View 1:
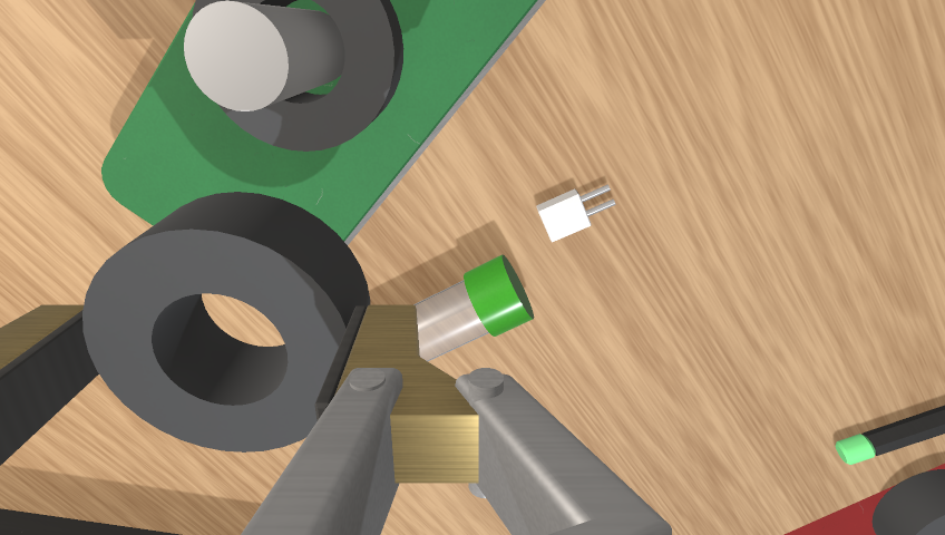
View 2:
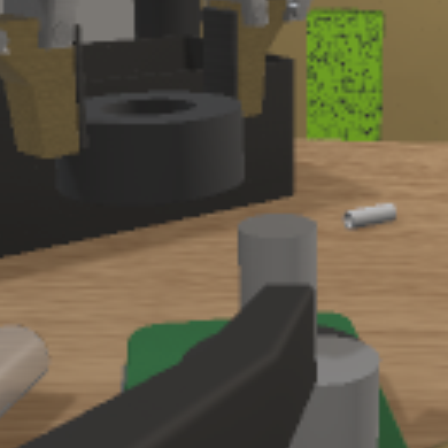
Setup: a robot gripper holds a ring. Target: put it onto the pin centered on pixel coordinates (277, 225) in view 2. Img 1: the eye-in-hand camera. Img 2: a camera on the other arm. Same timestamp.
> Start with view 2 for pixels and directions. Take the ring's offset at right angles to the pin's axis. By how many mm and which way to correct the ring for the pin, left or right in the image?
28.0 mm right

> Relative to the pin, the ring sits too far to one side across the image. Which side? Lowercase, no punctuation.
left

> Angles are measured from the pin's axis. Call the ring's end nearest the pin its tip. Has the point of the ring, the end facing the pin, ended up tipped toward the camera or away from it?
Toward the camera

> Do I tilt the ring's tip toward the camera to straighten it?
No.

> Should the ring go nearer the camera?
Yes

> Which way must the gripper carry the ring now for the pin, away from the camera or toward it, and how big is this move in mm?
Toward the camera, 34.7 mm.

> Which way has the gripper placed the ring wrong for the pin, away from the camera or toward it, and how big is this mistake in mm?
Away from the camera, 34.7 mm.
